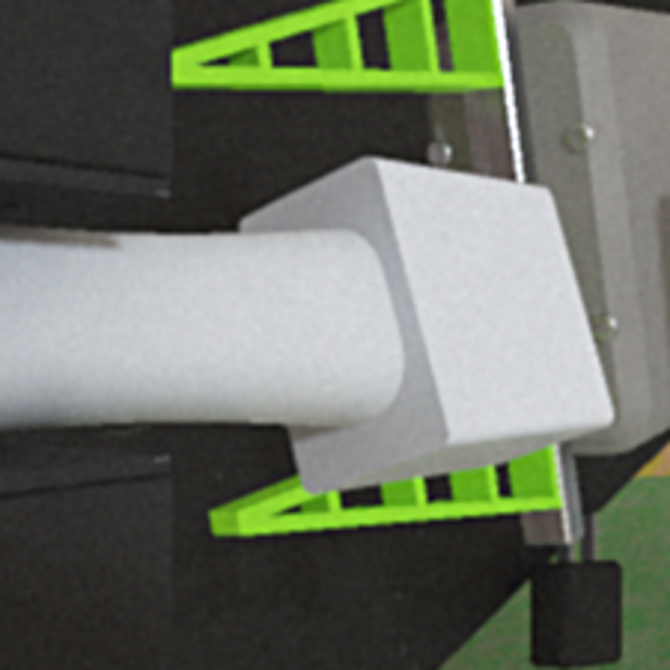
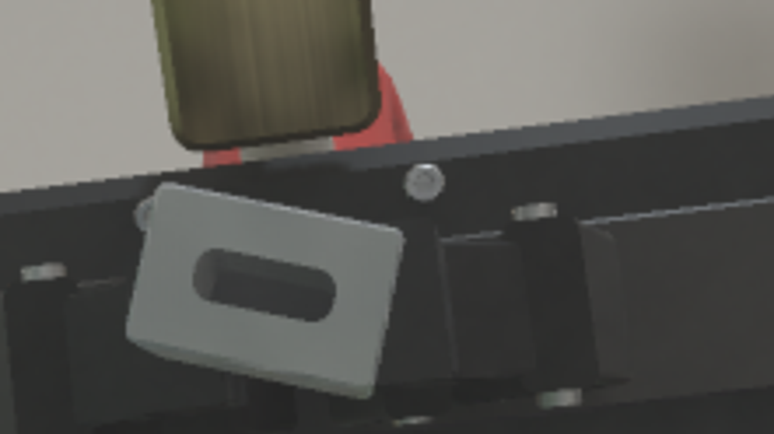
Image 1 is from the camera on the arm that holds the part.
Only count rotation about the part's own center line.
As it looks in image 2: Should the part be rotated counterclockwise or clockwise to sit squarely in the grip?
Counterclockwise
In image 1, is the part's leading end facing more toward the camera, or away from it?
Away
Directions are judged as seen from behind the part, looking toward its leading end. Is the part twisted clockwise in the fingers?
No
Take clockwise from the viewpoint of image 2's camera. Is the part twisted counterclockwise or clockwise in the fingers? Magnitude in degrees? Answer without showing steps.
Clockwise, 18.6 degrees
